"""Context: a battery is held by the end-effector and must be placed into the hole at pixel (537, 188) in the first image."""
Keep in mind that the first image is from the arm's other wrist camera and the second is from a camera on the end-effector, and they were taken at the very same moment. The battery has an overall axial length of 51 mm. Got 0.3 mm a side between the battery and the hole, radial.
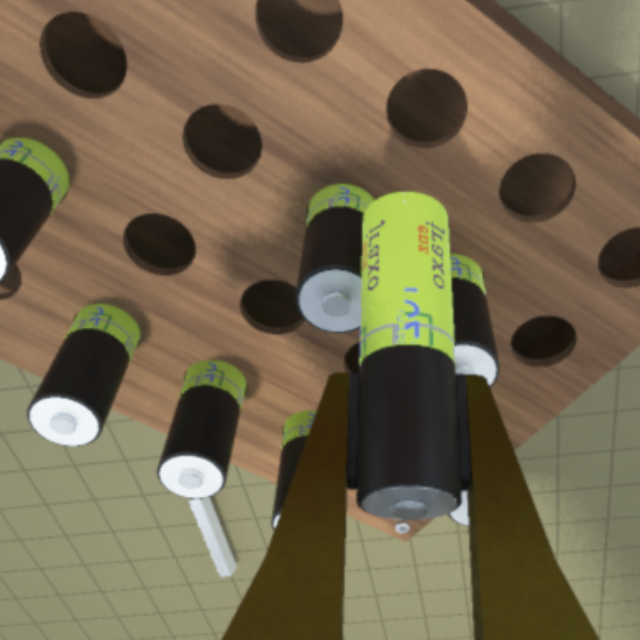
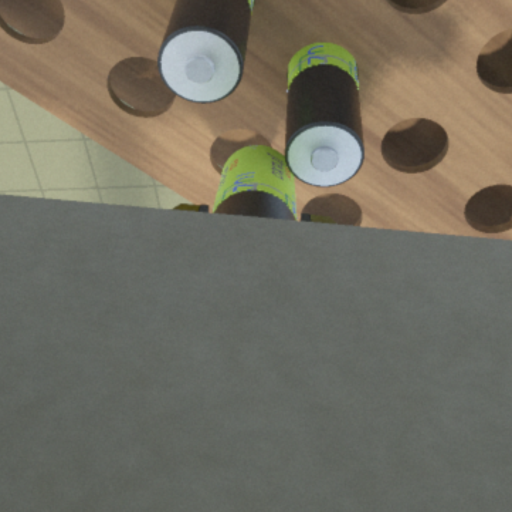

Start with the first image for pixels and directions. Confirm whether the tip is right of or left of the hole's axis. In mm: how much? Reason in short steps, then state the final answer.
Tip at [405, 219], hole at [537, 188]
Gap along the axis ≈ 22.0 mm
Pushed straight in, it lands at [402, 162]
Its miss has a component of 126.7 px left
Scale that way ≈ 5.23 px/mm
Offset = 126.7 / 5.23 = 24.2 mm
=> left, 24.2 mm
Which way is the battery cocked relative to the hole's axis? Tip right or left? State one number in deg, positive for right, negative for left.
6
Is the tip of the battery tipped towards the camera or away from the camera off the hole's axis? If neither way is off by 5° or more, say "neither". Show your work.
If it were straight, the battery would be seen about 29° from end-on
It's seen about 49° from end-on
Its tail end leans 49 - 29 = 20° away from the camera, so its tip points towards the camera
=> towards
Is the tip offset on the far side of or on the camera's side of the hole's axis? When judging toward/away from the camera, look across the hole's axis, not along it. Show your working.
The first image: tip at [405, 219], hole at [537, 188]
The second image: tip at [257, 180], hole at [141, 88]
Let g be the gap along the axis, d the offset away from the first image's camera, and s the offset to the right in the first image
s ≈ -24.2 mm
In the first image it looks -3.3 mm out along the axis: 0.48 g + 0.86 d + 0.14 s = -3.3
In the second image it looks 8.9 mm out along the axis: 0.53 g - 0.7 d + 0.47 s = 8.9
Solving: g = 22.1 mm, d = -12.2 mm
=> camera's side
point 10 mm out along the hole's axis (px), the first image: [546, 213]
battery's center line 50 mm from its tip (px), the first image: [409, 504]
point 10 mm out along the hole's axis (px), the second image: [132, 112]
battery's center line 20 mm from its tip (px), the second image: [254, 213]
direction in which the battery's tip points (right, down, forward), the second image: [0.03, -0.32, 0.95]
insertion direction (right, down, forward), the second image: [0.06, -0.63, 0.77]
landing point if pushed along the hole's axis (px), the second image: [263, 119]
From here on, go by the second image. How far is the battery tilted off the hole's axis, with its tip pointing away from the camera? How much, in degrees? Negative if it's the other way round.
20
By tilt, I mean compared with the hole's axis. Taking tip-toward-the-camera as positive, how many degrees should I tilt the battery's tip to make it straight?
20 degrees
